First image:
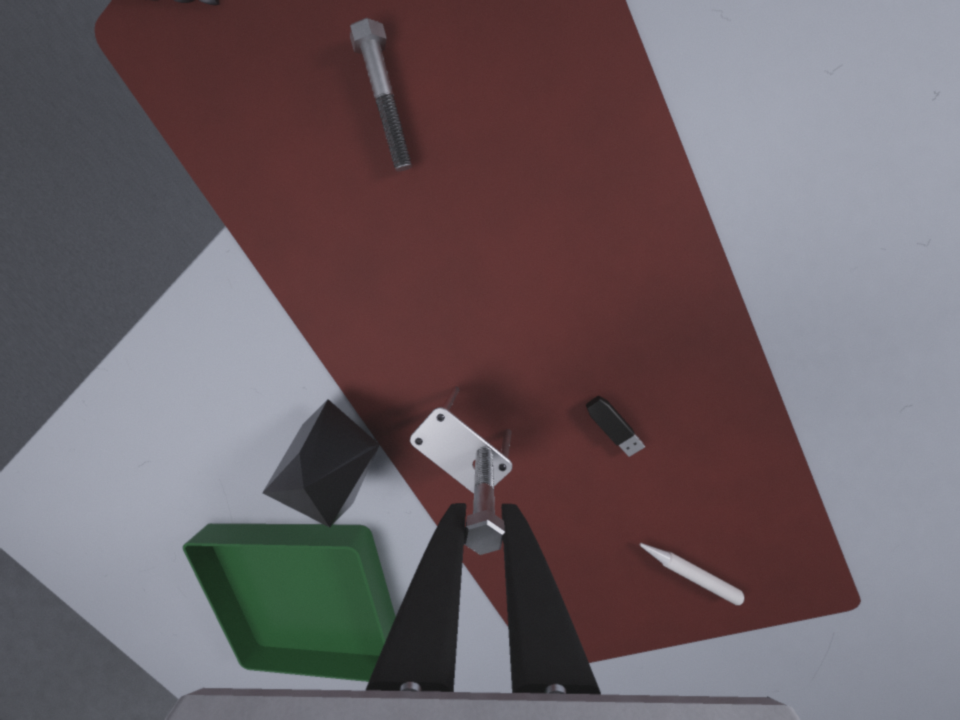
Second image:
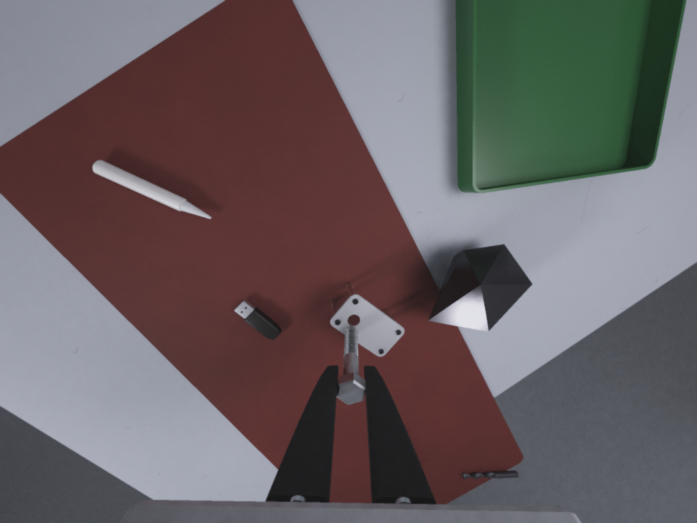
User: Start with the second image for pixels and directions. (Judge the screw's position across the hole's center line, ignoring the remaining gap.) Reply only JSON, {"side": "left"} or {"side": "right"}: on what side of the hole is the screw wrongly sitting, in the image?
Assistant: {"side": "left"}
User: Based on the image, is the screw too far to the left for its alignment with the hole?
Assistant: Yes
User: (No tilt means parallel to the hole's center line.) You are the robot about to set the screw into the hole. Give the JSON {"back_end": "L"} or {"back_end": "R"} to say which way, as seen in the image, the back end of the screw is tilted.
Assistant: {"back_end": "L"}
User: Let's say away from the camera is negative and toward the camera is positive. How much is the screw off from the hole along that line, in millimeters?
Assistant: -8.0 mm
